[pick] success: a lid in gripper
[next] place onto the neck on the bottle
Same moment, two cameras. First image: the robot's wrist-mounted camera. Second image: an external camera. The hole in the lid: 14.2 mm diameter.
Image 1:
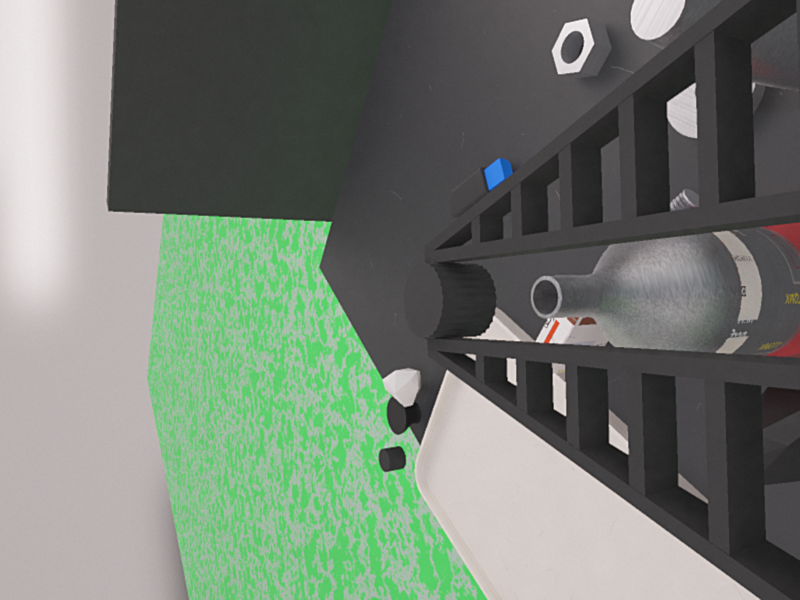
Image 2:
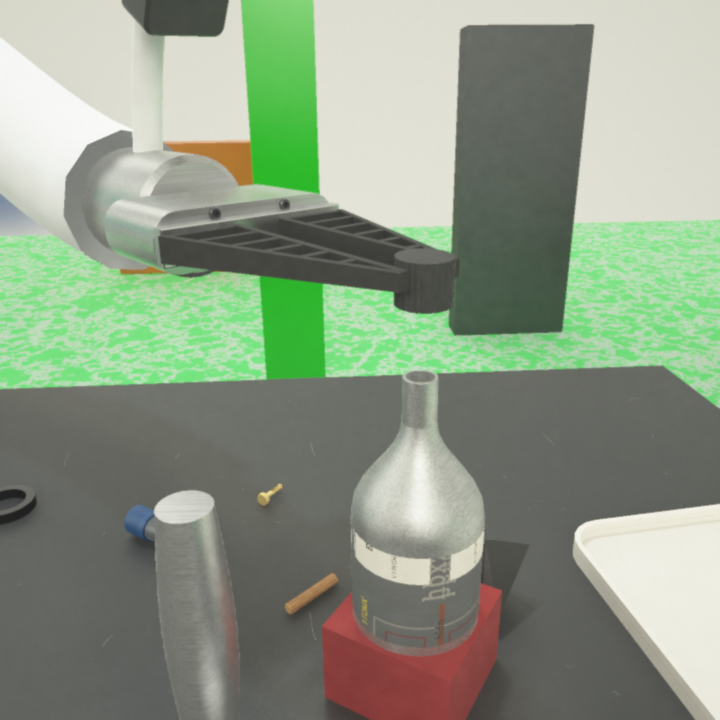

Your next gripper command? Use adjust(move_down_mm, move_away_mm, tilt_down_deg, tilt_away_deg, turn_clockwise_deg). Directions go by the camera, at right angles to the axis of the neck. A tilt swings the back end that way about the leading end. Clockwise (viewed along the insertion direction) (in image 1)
adjust(-0.3, -0.2, 1, -2, 0)
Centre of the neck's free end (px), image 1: x=545, y=297
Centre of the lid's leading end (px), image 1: x=474, y=300
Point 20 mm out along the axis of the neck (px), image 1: x=490, y=298
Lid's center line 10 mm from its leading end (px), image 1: x=442, y=300
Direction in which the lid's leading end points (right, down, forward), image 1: [0.88, 0.00, 0.48]
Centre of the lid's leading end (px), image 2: x=423, y=304
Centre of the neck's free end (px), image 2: x=420, y=376
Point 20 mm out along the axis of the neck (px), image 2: x=421, y=319
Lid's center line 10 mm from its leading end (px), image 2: x=424, y=274
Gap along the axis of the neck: 25.3 mm
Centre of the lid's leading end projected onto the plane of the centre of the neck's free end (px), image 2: x=421, y=376
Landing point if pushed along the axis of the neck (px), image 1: x=544, y=298
